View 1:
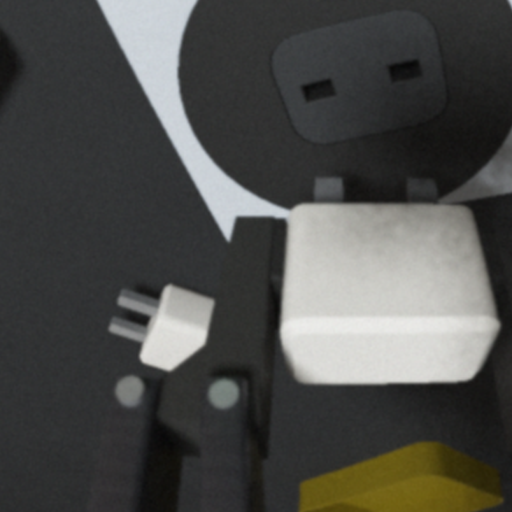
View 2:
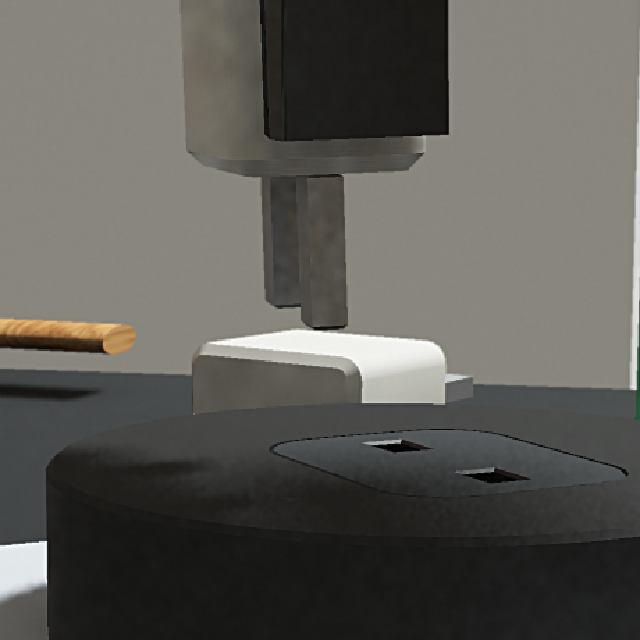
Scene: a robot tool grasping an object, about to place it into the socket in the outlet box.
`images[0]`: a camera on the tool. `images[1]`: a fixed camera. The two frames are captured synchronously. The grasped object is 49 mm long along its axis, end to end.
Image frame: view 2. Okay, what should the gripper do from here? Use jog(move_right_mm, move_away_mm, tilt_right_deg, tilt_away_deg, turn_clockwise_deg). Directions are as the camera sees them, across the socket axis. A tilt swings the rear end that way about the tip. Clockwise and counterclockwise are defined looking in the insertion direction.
jog(16.6, 7.1, 2, 1, -16)
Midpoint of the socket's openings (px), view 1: [361, 81]
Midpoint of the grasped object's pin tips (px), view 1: [374, 182]
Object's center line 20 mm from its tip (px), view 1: [380, 244]
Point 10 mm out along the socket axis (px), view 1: [363, 101]
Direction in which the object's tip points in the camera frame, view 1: [0.00, -0.77, 0.64]
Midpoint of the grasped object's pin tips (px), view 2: [304, 315]
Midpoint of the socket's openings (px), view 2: [443, 460]
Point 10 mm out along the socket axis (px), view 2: [444, 378]
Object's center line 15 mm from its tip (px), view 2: [299, 186]
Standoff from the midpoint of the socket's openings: 18 mm
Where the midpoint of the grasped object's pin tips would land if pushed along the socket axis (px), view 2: [303, 469]
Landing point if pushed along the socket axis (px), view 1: [370, 140]

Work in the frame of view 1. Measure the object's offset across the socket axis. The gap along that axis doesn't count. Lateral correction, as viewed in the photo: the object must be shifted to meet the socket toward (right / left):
Left

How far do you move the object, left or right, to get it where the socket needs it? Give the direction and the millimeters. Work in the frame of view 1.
1 mm left
